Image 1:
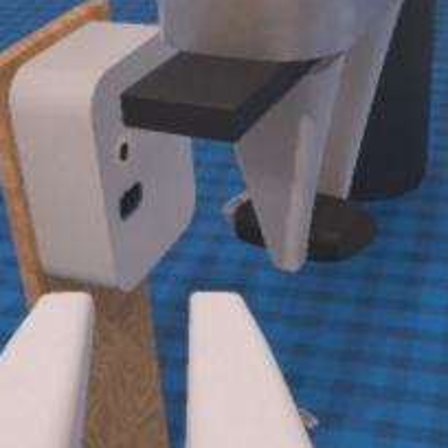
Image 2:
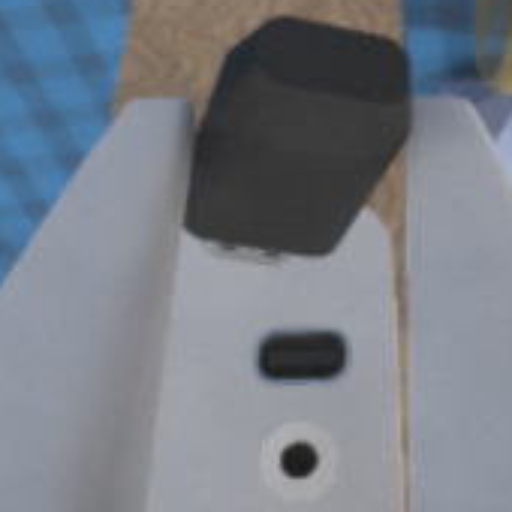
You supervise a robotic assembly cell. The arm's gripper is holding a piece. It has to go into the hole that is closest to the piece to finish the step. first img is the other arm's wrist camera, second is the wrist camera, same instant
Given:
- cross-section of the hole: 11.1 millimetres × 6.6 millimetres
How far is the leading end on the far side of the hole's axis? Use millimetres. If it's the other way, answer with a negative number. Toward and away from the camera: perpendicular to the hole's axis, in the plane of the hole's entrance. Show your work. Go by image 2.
Image 2: leading end at (246, 237), hole at (302, 355)
Image 1: leading end at (238, 206), hole at (130, 200)
Let g be the gap along the axis, d the offset away from image 2's camera, and s the offset to the right in image 2
s ≈ -3.8 mm
In image 2 it looks 13.3 mm out along the axis: 0.49 g + 0.87 d + 0.02 s = 13.3
In image 1 it looks 25.6 mm out along the axis: 0.88 g + 0.33 d - 0.33 s = 25.6
Solving: g = 27.8 mm, d = -0.3 mm
Answer: -0.3

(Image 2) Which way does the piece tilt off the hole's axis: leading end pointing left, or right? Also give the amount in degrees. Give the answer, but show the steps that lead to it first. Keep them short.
Leading end at (246, 237)
30 mm back along its center line: (319, 91)
If it were straight, that would be at (207, 48)
The difference has a component of 101.4 px right
At about 11.19 px/mm, that's 101.4 / 11.19 = 9.1 mm
Its tail end leans asin(9.1 / 30) = 18° that way, so its leading end points left
Answer: Left, 18°

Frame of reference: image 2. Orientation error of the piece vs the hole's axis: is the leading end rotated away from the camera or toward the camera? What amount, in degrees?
Away, 12°
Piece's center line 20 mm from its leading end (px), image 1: (302, 223)
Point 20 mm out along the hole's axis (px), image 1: (203, 212)
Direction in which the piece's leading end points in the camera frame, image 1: [-0.67, -0.20, 0.71]
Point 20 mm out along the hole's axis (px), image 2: (287, 268)
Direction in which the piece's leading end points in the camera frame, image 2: [-0.28, 0.58, 0.77]
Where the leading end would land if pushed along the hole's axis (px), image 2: (272, 362)
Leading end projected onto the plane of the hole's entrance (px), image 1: (137, 190)

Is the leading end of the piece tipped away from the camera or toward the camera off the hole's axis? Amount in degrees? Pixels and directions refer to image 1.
Away, 21°

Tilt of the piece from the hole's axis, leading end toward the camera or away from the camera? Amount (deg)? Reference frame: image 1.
Away, 21°

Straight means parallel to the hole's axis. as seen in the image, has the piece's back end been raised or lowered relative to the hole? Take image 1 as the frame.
it's been lowered.

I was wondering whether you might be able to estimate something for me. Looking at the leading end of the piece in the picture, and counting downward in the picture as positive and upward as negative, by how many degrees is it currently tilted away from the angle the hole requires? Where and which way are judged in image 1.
-4°
